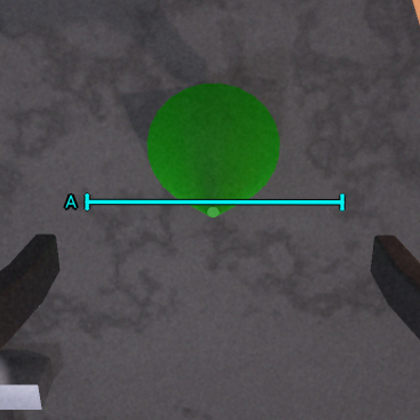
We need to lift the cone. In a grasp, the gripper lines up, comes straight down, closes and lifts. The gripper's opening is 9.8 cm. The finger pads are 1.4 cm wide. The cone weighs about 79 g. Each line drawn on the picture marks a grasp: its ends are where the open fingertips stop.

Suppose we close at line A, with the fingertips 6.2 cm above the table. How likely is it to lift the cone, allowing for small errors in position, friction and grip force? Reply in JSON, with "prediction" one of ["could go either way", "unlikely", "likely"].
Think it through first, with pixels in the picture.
Open fingertips: (87, 201) and (342, 202)
Way in: clear.
The fingers overlap it by 0.8 cm from their tips.
Width at the pads: 1.0 cm
Once gripped, the pads press on it about 25° from head-on.
Weight: about 79 g
Center of mass: (213, 161), 0.0 cm horizontally from the middle of where it's gripped
The pads can hold that.
Answer: {"prediction": "likely"}
